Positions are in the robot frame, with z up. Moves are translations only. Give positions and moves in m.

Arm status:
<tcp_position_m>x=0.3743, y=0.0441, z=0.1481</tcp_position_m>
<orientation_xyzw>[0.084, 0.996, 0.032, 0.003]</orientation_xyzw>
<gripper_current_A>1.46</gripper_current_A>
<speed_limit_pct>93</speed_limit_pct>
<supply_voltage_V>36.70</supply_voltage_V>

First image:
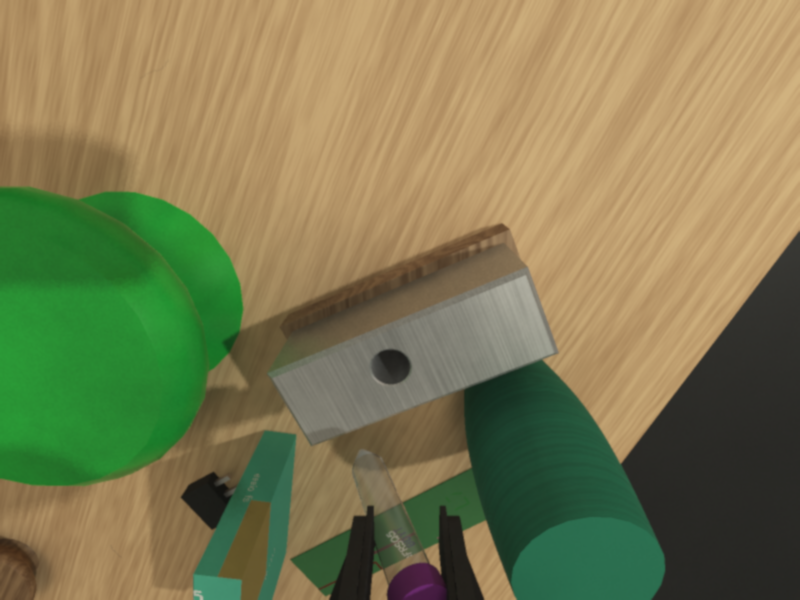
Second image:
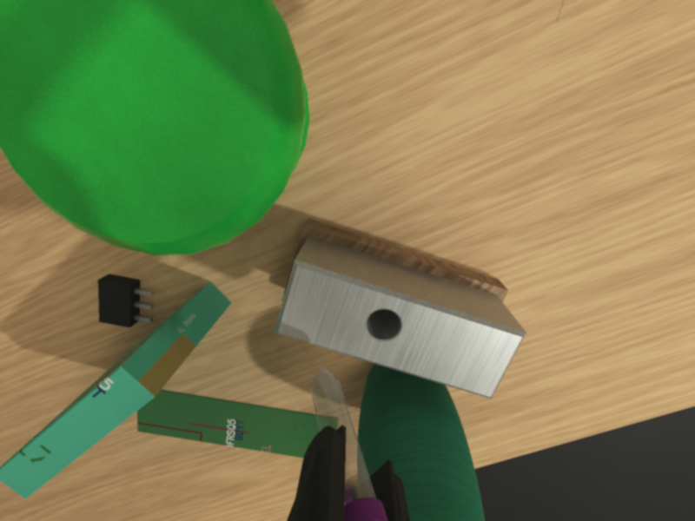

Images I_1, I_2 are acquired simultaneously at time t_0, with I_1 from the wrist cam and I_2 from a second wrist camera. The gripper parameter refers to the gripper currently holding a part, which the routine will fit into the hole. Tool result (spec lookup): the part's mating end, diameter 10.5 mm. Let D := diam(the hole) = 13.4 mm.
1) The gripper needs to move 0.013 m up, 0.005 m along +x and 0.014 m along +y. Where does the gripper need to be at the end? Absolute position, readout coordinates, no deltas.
x=0.3793, y=0.0581, z=0.1611
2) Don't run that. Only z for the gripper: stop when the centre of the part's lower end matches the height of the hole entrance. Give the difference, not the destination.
x=0.0000, y=0.0000, z=-0.0117
